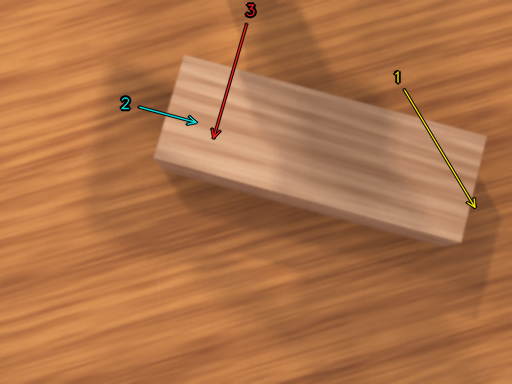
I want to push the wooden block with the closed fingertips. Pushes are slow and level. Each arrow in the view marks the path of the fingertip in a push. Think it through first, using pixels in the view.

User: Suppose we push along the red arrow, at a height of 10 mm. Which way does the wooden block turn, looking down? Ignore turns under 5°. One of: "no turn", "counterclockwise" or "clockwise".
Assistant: Center of mass: (317, 153)
Path: (246, 24) to (213, 137)
Looking along the push, its line passes 53 mm right of the center of mass.
Pushing on the right turns it counterclockwise.
Answer: counterclockwise
